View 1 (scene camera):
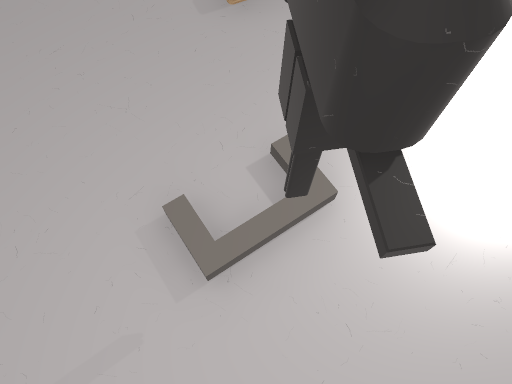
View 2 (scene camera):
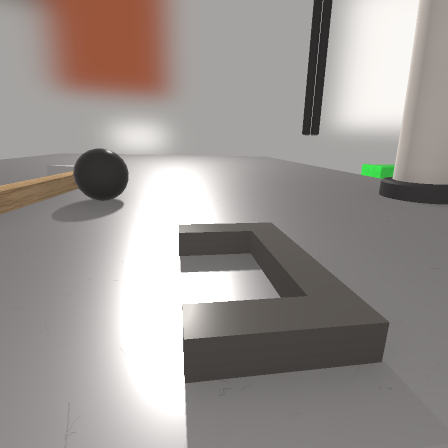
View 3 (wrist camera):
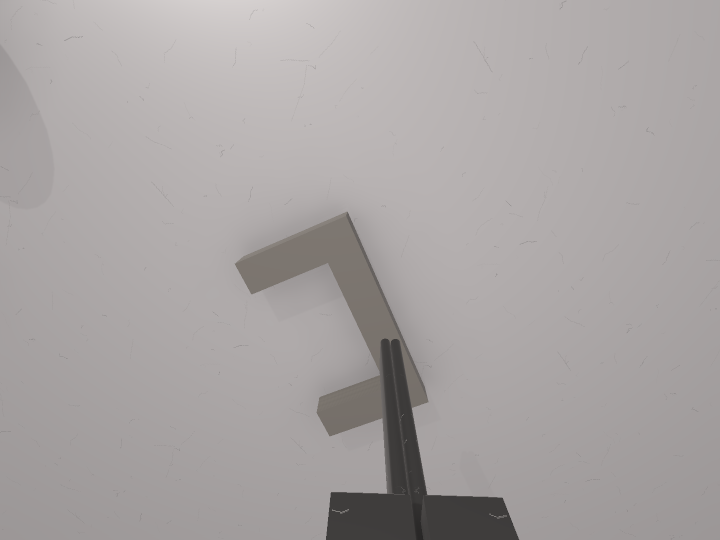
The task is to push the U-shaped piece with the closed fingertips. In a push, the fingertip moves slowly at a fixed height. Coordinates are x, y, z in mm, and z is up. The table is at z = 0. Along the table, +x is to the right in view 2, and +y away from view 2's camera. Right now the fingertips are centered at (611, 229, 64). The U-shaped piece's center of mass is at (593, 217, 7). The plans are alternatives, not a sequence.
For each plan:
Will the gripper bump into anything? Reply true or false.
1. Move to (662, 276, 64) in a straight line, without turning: false
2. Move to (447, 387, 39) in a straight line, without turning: true
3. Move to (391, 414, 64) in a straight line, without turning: false
